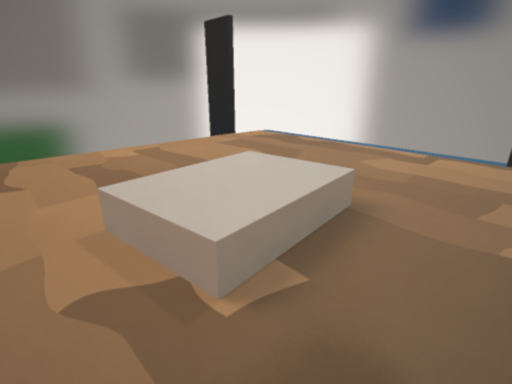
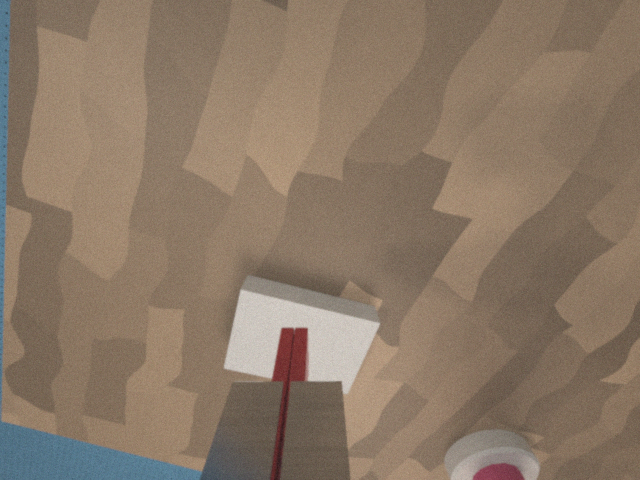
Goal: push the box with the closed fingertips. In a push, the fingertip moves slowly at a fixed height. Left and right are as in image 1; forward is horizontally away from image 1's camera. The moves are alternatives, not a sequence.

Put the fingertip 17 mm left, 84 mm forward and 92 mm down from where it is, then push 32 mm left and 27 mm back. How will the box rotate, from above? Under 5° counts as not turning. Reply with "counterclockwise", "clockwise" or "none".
none

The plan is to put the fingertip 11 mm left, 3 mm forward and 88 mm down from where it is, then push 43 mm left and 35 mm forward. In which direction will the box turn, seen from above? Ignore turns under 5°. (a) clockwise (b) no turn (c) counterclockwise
c

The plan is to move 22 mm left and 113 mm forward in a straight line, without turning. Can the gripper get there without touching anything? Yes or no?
Yes
